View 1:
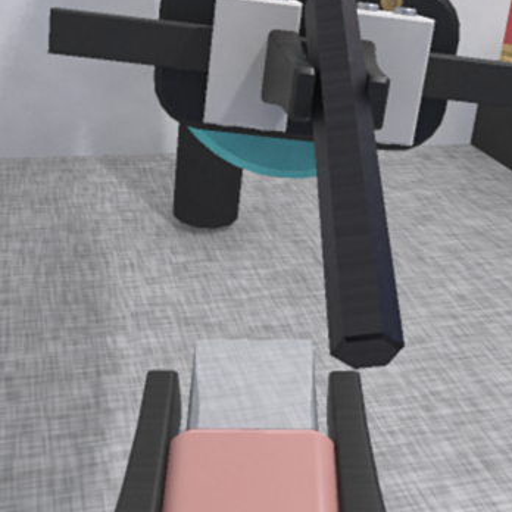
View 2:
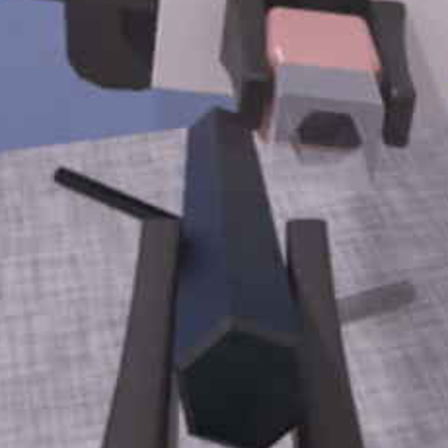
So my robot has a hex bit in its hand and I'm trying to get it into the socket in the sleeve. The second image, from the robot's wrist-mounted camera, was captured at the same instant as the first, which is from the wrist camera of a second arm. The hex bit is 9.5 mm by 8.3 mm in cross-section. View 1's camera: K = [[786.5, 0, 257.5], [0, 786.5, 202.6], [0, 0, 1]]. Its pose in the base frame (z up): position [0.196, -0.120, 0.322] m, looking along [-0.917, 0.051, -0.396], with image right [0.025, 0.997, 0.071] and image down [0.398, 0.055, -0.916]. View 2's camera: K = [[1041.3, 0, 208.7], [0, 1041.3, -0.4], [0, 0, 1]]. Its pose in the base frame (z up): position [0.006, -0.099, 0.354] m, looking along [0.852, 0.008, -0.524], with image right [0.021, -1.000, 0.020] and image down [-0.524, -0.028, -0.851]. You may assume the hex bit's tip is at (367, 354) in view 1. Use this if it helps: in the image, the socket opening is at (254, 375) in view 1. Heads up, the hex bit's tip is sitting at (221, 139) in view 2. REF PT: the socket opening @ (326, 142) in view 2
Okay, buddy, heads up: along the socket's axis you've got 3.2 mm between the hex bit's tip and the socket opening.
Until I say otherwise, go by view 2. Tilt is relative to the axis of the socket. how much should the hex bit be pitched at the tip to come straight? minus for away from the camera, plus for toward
+12.2°
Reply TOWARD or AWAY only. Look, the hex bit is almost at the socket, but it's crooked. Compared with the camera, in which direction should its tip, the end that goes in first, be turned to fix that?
TOWARD
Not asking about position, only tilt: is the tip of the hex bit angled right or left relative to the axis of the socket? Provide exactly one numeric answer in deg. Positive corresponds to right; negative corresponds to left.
-3.2
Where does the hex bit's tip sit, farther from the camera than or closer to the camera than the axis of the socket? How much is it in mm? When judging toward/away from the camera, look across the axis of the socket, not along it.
closer, 2.7 mm
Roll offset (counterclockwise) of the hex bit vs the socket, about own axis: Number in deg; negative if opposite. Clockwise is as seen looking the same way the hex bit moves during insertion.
-12.4
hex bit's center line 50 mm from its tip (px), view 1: (338, 85)
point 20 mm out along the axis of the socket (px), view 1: (256, 264)
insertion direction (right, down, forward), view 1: [-0.01, 0.61, -0.79]
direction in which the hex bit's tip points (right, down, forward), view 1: [0.01, 0.77, -0.64]
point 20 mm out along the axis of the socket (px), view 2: (339, 214)
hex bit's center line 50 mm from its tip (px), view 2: (233, 266)
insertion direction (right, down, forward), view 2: [0.03, -0.29, 0.96]
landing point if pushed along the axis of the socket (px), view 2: (222, 129)
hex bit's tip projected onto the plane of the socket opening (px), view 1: (370, 374)
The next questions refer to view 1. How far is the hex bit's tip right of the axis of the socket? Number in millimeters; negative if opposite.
14.1
